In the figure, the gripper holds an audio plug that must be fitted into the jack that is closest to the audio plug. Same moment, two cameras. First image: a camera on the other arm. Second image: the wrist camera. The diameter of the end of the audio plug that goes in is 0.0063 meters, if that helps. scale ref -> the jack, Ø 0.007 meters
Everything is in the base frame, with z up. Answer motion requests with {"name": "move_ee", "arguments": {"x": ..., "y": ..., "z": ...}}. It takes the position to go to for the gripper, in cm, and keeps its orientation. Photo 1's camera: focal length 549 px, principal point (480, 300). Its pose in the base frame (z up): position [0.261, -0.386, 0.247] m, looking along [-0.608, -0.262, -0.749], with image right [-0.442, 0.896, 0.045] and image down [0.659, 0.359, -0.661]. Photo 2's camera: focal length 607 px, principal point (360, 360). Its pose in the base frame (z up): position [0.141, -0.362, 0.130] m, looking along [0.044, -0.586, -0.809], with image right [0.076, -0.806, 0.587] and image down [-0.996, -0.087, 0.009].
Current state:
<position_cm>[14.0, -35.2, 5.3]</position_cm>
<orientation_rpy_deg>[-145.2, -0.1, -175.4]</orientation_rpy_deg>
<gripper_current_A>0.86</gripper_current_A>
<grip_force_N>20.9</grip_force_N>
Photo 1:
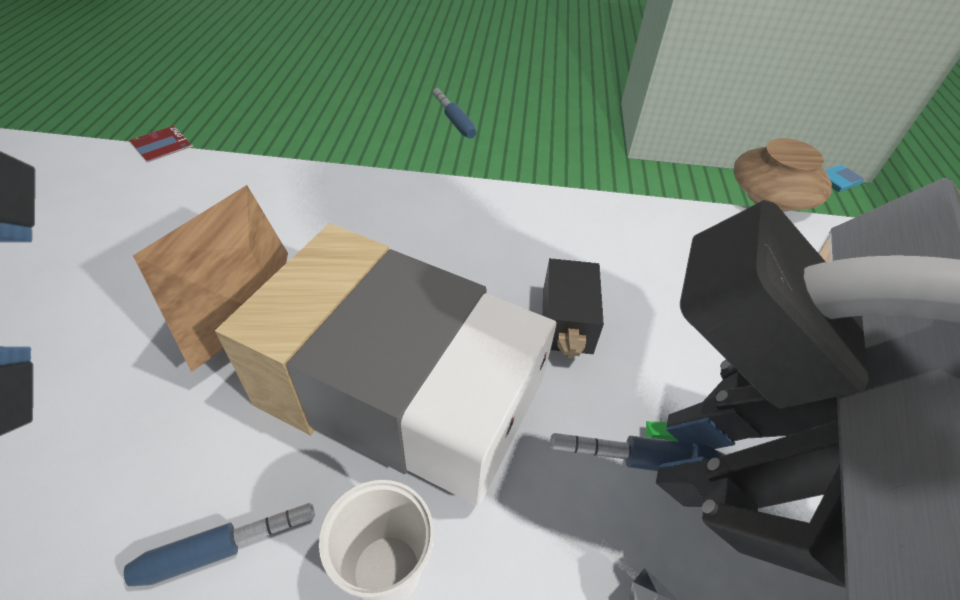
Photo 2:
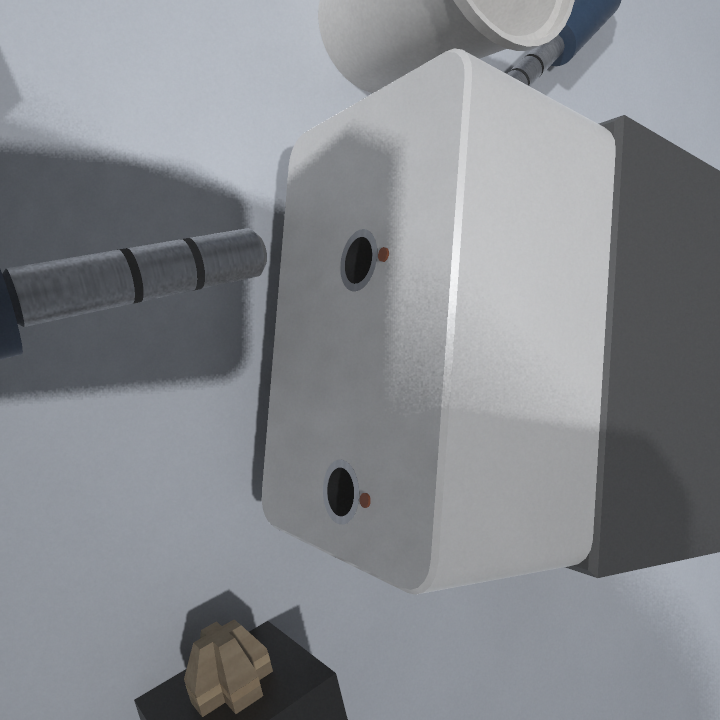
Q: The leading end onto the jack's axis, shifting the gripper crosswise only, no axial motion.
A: {"name": "move_ee", "arguments": {"x": 14.2, "y": -35.2, "z": 5.3}}
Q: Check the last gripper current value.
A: 0.86 A
